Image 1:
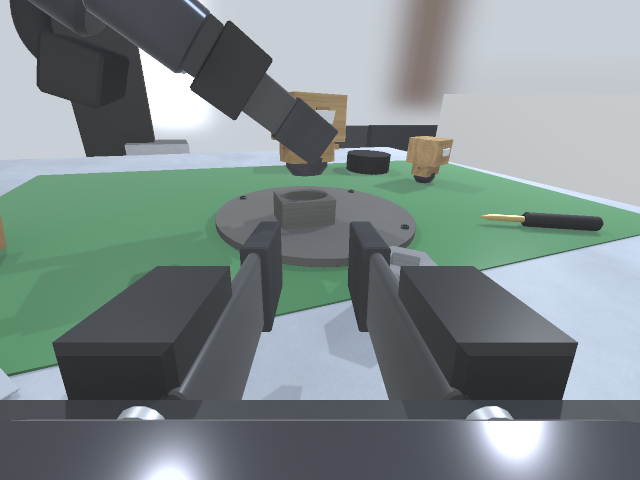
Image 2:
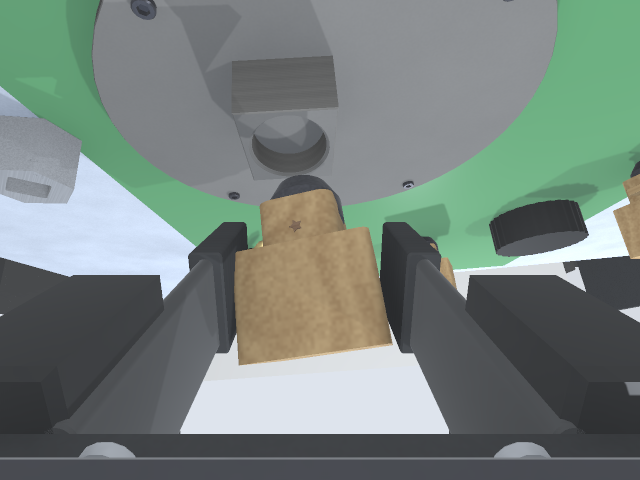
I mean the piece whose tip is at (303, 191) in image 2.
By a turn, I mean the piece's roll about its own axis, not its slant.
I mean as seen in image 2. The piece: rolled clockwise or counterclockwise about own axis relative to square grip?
counterclockwise
